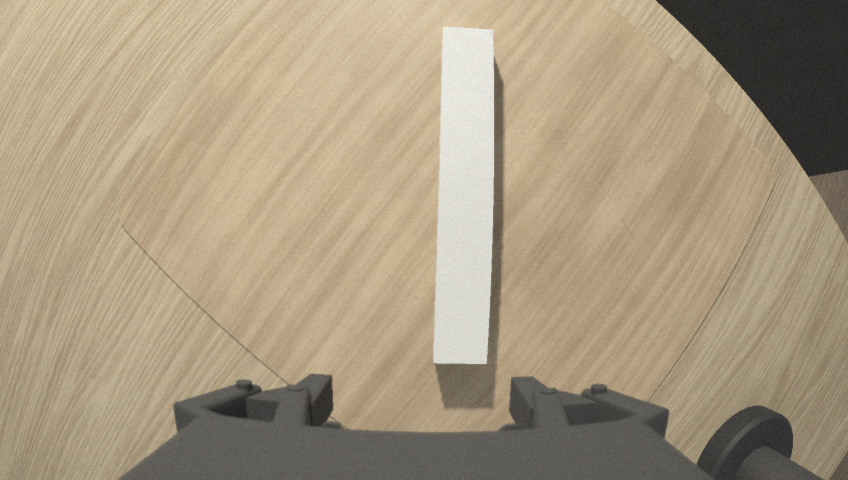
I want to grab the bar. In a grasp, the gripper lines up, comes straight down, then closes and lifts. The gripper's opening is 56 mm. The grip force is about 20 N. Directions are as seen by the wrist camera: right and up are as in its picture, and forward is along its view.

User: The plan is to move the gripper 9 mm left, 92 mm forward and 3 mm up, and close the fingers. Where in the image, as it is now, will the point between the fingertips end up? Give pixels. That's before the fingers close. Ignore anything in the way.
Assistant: [404, 327]

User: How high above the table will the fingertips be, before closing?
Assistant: 4 mm

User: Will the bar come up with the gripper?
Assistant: No
